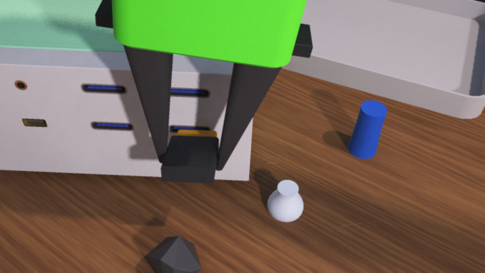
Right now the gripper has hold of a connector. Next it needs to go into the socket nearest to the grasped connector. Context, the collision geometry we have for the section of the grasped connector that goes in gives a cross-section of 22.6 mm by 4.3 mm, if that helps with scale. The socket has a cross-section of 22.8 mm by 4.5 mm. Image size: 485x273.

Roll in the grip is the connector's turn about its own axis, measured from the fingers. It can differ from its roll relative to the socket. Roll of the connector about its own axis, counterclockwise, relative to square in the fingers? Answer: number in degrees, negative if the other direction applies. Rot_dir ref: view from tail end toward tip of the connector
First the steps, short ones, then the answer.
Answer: Across its tip, its midline runs from (177, 132) to (217, 133)
Square in the fingers, that would run from (177, 130) to (217, 136)
So it's rolled about 8° counterclockwise
=> 8
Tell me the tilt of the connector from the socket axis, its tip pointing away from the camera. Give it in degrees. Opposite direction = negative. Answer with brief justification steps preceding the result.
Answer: If it were straight, the connector would be seen about 43° from end-on
It's seen about 32° from end-on
Its tail end leans 43 - 32 = 11° toward the camera, so its tip points away from the camera
=> 11
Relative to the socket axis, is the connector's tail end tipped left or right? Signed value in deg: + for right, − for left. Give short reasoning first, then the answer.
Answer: Tip at (197, 133)
30 mm back along its center line: (190, 163)
If it were straight, that would be at (191, 172)
The difference has a component of 2.9 px left
At about 1.93 px/mm, that's 2.9 / 1.93 = 1.5 mm
Its tail end leans asin(1.5 / 30) = 3° that way, so its tip points right
=> -3
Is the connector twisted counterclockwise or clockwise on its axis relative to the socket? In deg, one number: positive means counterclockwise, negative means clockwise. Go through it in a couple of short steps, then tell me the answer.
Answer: Across its tip, its midline runs from (177, 132) to (217, 133)
Matched to the socket, that would run from (177, 132) to (217, 134)
So it's rolled about 1° counterclockwise
=> 1
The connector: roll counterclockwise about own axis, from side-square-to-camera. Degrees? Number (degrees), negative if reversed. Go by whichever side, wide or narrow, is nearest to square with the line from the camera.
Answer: 13
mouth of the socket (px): (189, 129)
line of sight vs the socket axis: 43°
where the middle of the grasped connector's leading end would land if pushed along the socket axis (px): (198, 130)
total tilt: 12°
